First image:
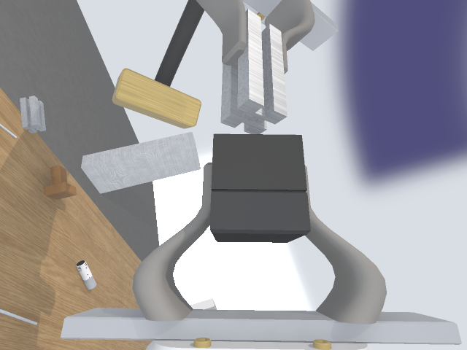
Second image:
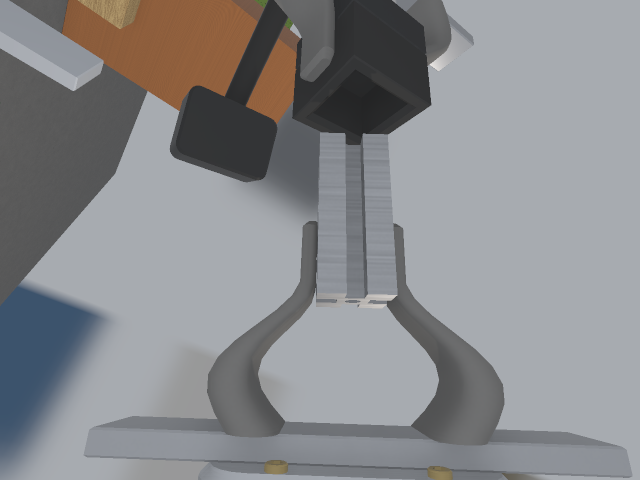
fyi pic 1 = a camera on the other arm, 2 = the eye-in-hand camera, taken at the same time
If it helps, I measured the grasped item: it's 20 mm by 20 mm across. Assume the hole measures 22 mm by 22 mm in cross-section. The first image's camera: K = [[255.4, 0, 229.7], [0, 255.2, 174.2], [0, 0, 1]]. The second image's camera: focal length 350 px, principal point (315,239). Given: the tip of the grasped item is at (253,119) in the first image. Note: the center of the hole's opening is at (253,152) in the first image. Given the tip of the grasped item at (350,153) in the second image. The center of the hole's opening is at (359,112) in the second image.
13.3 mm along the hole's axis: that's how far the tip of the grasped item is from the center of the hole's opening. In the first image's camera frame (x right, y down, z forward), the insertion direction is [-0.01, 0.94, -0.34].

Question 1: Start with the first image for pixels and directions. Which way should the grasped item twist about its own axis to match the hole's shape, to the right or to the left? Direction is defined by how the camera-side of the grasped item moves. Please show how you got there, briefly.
Across its leading end, its midline runs from (233,111) to (270,127)
Matched to the hole, that would run from (229,119) to (276,120)
So it's rolled about 34° to the right
Answer: Left

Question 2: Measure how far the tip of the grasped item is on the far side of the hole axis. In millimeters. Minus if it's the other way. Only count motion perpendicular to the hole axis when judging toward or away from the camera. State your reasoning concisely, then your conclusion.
The first image: leading end at (253,119), hole at (253,152)
The second image: leading end at (350,153), hole at (359,112)
Let g be the gap along the axis, d the offset away from the first image's camera, and s the offset to the right in the first image
s ≈ 0.1 mm
In the first image it looks 13.8 mm out along the axis: 0.91 g - 0.42 d = 13.8
In the second image it looks -3.0 mm across the axis (right is positive): 0.74 d + 0.68 s = -3.0
Solving: g = 13.3 mm, d = -4.1 mm
Answer: -4.1

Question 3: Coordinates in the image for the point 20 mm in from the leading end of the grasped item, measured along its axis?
(252,81)

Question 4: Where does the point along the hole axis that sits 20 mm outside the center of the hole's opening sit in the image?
(252,111)

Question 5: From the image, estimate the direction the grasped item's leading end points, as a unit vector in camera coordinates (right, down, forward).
[-0.02, 0.93, -0.36]

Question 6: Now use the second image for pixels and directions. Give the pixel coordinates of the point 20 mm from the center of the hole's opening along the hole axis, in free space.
(360,166)

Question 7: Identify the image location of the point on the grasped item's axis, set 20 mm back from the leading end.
(351,209)

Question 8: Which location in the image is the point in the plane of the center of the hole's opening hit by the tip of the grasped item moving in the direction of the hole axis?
(350,119)

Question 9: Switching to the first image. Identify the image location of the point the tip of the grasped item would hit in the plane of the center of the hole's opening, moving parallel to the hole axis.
(253,148)
